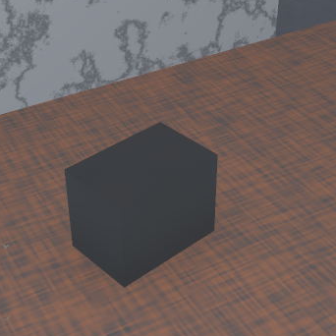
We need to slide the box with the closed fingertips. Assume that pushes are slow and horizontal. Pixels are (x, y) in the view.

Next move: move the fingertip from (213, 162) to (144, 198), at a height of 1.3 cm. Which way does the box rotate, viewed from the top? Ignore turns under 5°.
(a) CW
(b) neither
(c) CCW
c
